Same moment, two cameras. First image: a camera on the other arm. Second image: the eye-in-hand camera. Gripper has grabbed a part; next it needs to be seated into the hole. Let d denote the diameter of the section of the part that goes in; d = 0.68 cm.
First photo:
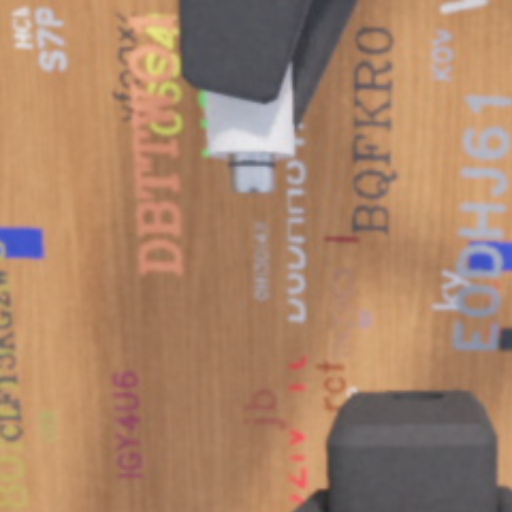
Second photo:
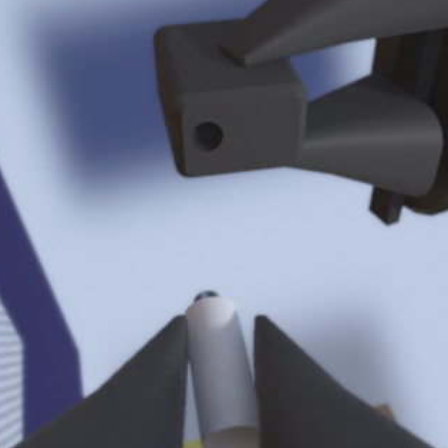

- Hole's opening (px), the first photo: (418, 396)
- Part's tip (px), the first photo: (252, 193)
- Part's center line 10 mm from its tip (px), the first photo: (249, 118)
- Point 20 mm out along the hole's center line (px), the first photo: (416, 253)
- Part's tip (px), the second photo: (207, 300)
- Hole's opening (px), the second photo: (206, 137)
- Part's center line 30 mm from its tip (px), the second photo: (228, 410)
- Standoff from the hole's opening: 28.5 mm
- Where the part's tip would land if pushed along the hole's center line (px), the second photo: (188, 221)
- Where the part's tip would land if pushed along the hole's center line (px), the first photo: (263, 392)
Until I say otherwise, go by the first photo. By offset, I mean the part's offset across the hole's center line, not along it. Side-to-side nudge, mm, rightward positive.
22.5 mm
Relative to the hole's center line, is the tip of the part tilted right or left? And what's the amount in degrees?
Left, 1°
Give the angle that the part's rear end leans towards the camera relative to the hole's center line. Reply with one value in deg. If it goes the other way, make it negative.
-2
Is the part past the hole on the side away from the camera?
Yes
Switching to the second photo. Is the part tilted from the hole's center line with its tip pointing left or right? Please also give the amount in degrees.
Right, 2°
